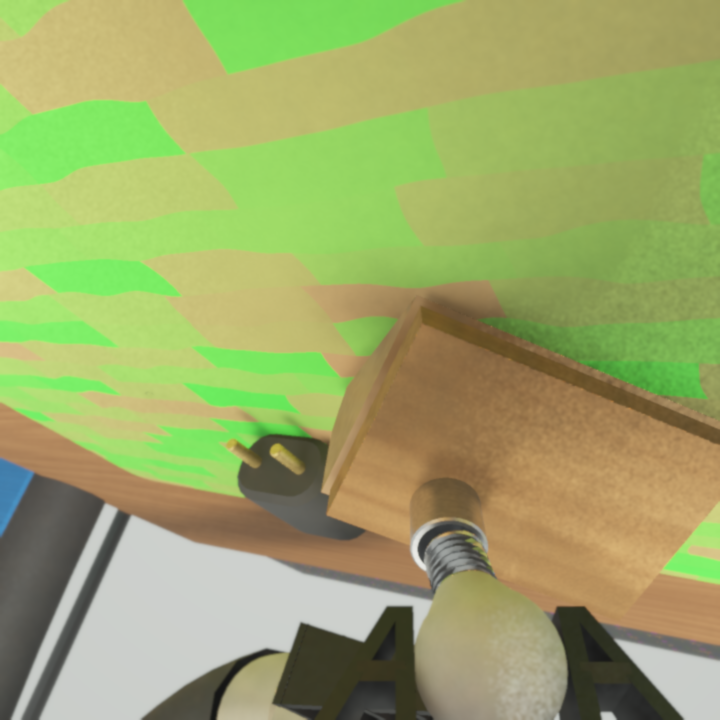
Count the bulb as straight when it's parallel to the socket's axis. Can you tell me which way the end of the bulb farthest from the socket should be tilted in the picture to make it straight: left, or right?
Left
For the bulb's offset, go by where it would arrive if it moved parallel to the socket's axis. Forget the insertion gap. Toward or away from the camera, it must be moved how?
Away from the camera
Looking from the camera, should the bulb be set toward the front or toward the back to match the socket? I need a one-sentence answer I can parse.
It should be set toward the back.
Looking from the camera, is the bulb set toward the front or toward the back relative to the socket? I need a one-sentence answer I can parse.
It is set toward the front.
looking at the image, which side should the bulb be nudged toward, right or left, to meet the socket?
left
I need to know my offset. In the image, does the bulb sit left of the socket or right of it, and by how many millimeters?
Right of it, 0.9 mm
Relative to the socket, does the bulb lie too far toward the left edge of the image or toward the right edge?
It lies too far toward the right edge.
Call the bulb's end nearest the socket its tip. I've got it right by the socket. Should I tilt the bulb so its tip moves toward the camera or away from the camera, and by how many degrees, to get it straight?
Tip toward the camera, 3°
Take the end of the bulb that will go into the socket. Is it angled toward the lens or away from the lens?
Away from the lens
